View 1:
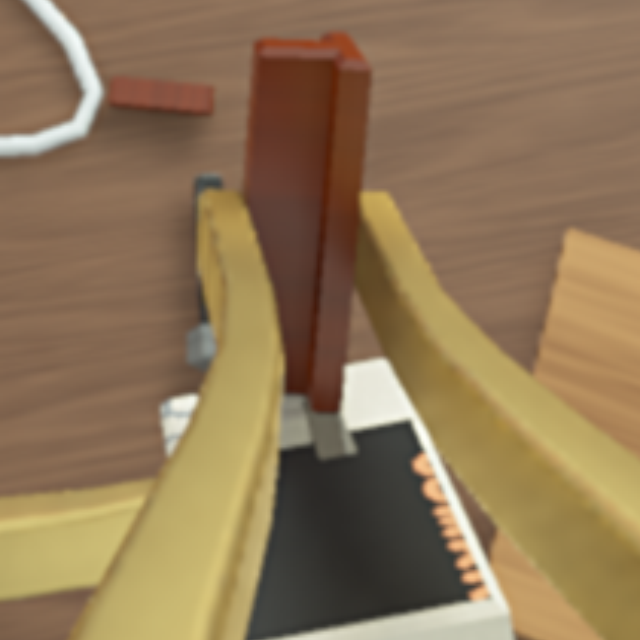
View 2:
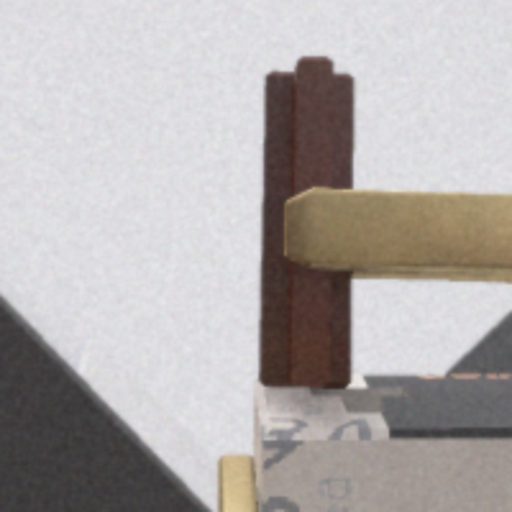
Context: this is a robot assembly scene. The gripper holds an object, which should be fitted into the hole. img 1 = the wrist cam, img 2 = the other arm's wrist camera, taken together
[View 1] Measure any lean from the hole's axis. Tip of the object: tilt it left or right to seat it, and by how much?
Right by 14°
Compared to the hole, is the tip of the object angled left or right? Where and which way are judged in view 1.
Left.
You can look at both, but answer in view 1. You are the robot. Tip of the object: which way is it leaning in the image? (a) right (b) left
b
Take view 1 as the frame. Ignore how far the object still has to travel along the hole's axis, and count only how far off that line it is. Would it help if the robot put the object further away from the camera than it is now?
No
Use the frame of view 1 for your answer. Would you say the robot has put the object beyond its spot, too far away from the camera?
Yes
